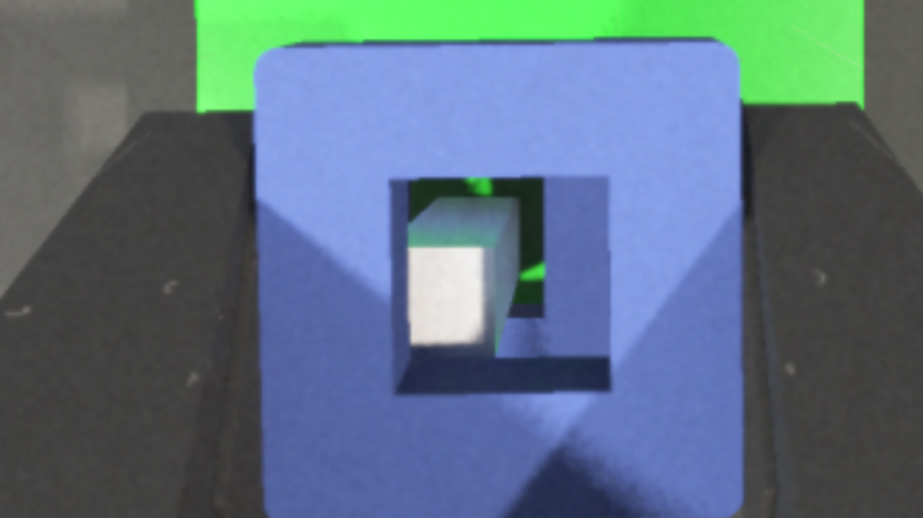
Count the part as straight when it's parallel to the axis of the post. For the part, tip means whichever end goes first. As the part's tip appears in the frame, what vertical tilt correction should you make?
Tip tilted down
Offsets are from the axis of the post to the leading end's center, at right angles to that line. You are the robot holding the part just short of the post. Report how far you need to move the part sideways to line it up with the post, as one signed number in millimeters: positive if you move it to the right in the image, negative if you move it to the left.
-5.0 mm
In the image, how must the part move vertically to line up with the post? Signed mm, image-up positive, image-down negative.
-3.7 mm
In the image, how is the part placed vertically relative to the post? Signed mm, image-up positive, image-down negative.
+3.7 mm
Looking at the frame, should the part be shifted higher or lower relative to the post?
Lower
